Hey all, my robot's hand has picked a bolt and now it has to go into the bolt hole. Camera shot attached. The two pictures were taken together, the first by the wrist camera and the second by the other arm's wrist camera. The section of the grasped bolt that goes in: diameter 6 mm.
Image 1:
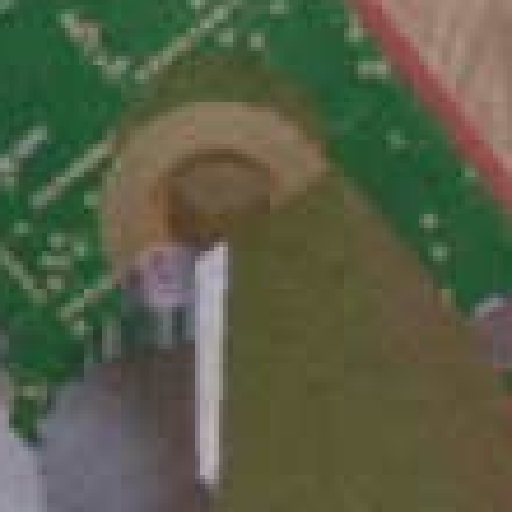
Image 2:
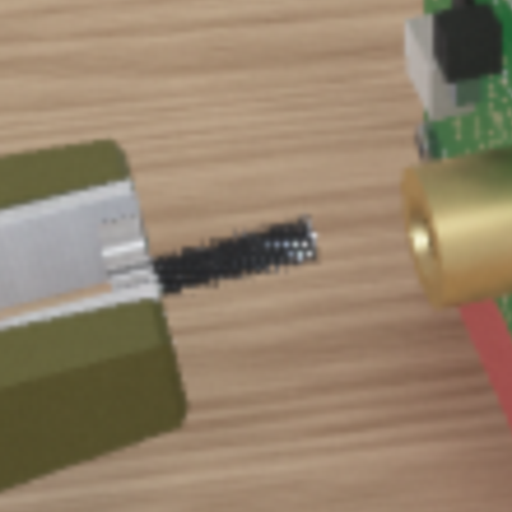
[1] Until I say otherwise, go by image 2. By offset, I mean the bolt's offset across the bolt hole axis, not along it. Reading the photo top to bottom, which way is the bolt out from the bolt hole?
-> Toward the top
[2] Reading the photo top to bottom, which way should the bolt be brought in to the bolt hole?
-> Toward the bottom
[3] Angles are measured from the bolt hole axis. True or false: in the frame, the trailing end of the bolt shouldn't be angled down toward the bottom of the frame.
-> True
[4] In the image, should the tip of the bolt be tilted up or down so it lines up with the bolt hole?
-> down
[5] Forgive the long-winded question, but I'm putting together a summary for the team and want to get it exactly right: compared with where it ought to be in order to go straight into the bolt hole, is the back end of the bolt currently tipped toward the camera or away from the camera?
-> Away
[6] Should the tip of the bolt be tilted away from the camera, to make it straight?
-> Yes
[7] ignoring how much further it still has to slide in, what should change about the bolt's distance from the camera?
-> make it closer
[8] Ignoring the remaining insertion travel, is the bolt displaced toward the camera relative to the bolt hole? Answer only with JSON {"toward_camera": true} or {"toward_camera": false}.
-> {"toward_camera": false}
